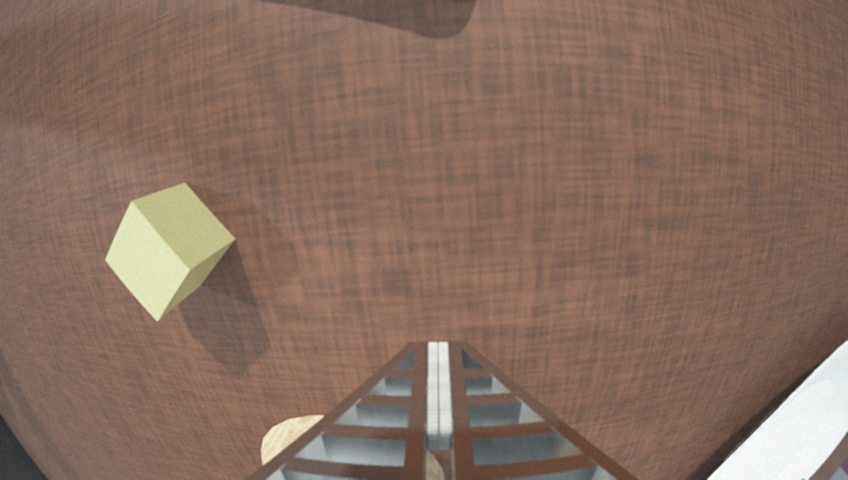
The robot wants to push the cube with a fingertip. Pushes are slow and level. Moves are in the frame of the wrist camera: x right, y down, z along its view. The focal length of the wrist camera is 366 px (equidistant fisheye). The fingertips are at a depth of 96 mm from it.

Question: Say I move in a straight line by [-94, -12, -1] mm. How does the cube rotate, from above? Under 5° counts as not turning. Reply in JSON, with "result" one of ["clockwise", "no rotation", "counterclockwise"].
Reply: {"result": "clockwise"}

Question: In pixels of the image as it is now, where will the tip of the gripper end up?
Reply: [146, 294]

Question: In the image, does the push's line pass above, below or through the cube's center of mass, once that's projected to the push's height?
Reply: Below it
